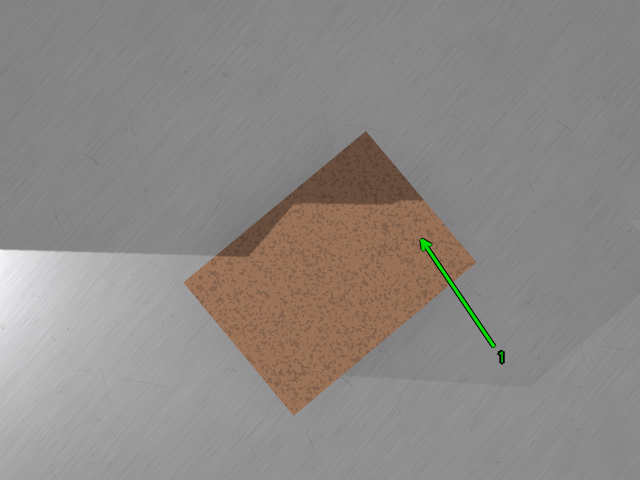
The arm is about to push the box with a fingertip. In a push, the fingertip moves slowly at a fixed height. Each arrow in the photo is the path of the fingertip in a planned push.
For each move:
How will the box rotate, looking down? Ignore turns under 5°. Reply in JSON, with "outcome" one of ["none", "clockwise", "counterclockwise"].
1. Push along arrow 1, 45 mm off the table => {"outcome": "counterclockwise"}
